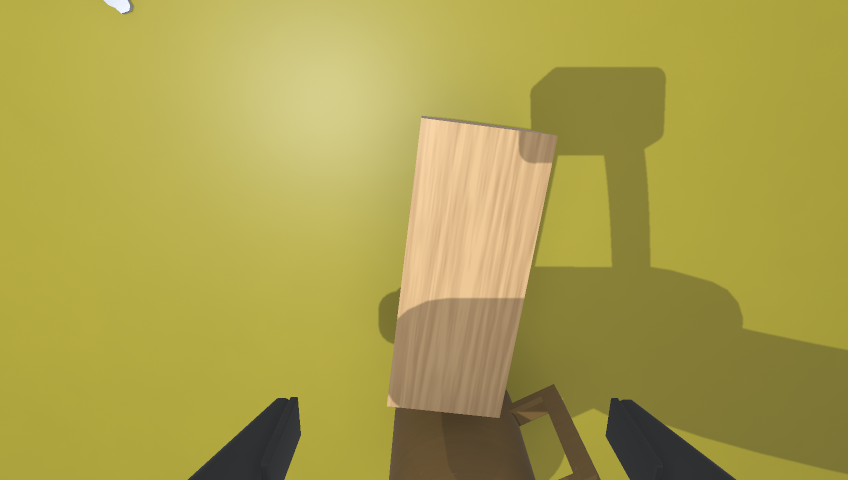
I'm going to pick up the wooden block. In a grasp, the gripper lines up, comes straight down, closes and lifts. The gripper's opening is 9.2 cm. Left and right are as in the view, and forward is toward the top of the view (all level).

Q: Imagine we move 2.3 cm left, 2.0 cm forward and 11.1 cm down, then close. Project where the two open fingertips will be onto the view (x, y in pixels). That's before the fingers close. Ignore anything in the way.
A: [309, 243] and [484, 244]

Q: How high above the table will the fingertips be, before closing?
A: 1.0 cm

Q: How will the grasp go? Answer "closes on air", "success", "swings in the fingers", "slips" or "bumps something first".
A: bumps something first

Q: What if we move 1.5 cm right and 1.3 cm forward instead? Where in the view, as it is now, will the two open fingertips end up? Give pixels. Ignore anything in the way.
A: [346, 376] and [662, 378]

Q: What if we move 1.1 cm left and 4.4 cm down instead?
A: [301, 341] and [534, 342]

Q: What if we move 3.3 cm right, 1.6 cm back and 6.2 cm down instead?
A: [415, 353] and [622, 354]

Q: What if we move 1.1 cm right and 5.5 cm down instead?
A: [361, 328] and [581, 329]
